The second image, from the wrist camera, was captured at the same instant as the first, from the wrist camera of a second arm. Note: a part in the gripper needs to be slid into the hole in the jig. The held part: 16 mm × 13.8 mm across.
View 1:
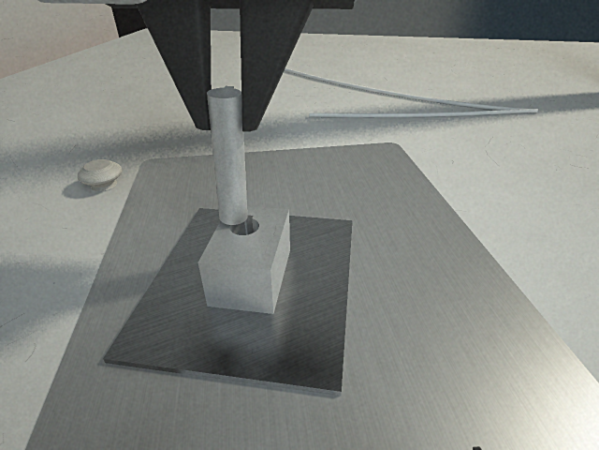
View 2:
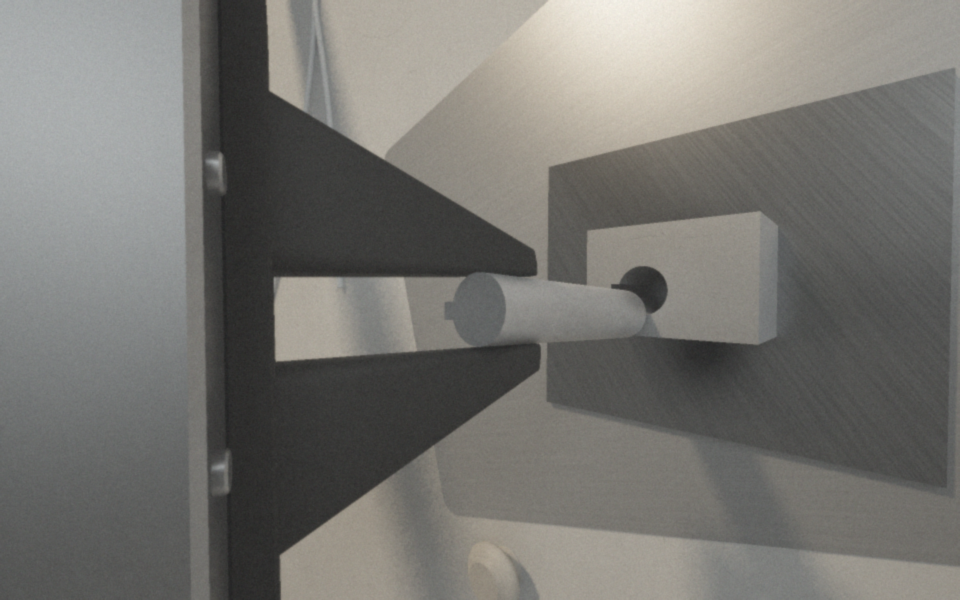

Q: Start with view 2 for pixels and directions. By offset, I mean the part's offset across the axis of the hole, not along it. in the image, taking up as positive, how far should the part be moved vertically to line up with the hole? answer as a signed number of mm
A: +6.6 mm
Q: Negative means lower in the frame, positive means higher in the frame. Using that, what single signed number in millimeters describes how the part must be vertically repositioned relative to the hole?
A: +6.6 mm
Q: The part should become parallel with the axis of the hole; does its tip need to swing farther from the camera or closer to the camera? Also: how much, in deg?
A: farther, 1°
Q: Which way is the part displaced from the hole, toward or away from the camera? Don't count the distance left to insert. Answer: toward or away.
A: away
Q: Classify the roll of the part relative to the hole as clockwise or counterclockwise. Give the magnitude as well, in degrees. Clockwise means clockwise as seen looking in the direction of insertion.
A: counterclockwise, 3°
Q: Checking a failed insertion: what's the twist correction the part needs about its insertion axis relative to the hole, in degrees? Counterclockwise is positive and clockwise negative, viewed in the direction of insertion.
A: -3°
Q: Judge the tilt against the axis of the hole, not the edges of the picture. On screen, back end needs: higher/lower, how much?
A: Lower, 2°
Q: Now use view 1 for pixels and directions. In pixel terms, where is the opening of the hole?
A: [244, 226]
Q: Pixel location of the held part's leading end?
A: [233, 216]
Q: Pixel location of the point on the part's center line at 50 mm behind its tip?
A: [226, 118]
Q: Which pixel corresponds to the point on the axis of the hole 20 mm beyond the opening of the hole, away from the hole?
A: [240, 190]
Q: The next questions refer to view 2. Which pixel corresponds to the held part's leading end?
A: [622, 314]
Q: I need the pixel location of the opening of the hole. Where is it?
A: [641, 290]
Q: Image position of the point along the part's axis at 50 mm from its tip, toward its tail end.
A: [514, 310]
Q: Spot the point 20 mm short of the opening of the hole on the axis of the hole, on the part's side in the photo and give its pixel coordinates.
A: [610, 289]
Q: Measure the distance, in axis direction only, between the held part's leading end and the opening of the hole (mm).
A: 1.4 mm
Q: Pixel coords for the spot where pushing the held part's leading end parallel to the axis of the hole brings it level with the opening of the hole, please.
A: [624, 313]
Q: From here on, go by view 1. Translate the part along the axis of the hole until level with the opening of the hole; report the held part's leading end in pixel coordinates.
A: [233, 219]
